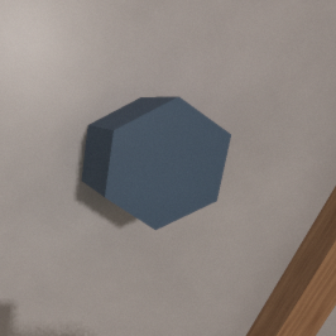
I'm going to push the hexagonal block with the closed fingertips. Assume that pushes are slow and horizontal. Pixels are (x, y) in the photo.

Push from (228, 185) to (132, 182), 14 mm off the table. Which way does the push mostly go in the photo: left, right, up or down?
left

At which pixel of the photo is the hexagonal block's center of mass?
(147, 160)

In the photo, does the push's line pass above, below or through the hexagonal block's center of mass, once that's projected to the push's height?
Below it

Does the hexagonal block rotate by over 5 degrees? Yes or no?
Yes
